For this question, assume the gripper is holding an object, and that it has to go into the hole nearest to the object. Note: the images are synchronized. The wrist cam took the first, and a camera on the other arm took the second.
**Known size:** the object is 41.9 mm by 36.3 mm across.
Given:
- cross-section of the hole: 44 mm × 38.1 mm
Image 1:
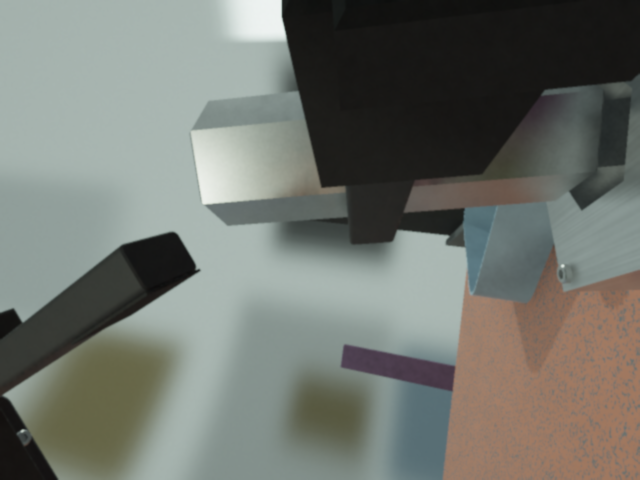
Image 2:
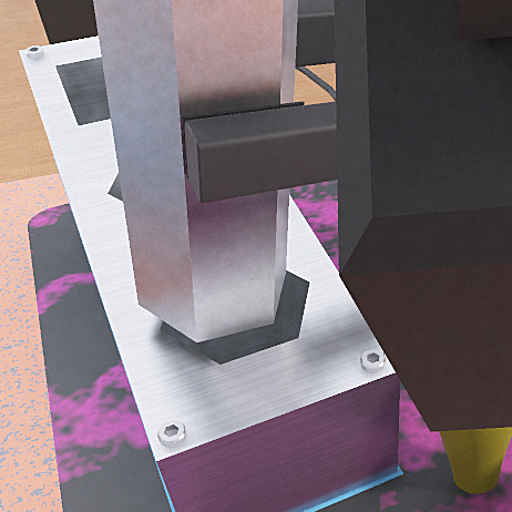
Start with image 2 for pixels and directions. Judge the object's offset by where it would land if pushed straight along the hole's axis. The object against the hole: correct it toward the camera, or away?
toward the camera

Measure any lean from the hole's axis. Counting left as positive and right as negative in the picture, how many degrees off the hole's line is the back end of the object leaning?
-7°

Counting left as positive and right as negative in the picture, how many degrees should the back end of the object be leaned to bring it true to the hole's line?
7°

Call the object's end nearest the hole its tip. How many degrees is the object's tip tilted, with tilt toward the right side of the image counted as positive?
-7°

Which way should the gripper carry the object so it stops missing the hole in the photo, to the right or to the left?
It should carry it to the right.
